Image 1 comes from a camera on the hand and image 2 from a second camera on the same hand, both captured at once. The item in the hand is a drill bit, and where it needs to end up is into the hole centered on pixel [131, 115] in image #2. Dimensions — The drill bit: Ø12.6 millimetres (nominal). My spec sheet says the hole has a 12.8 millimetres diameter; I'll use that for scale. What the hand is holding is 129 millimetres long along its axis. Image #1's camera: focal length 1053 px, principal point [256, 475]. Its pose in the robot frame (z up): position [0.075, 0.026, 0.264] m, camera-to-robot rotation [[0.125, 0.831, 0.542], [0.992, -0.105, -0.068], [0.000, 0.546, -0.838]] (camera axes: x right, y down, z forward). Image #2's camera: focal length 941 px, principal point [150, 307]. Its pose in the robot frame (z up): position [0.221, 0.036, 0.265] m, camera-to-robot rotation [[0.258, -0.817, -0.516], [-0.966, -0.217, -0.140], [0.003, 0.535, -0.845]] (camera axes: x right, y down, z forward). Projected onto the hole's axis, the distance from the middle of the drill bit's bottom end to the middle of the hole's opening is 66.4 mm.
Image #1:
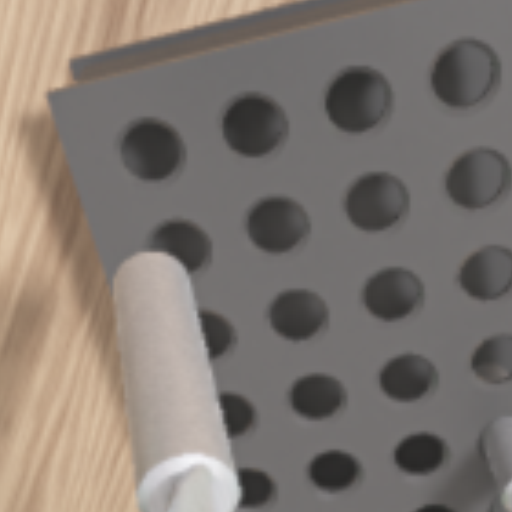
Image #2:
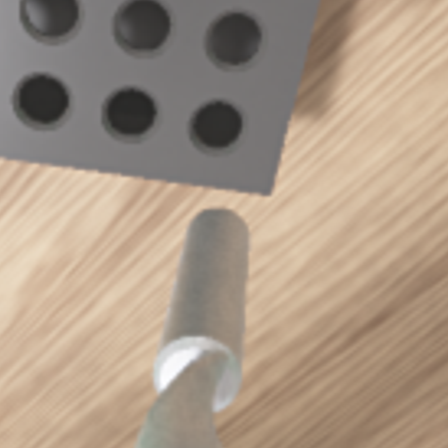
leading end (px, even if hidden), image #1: [150, 283]
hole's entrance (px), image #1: [251, 129]
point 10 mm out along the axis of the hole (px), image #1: [251, 143]
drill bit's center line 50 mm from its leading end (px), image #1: [182, 463]
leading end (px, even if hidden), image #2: [217, 235]
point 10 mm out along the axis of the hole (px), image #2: [130, 129]
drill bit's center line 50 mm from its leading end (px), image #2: [200, 353]
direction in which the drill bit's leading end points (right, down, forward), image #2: [0.12, -0.42, 0.90]
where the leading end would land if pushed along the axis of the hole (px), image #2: [201, 113]
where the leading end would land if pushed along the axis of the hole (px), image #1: [176, 163]

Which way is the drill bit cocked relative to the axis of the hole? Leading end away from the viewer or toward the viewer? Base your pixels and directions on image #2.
away
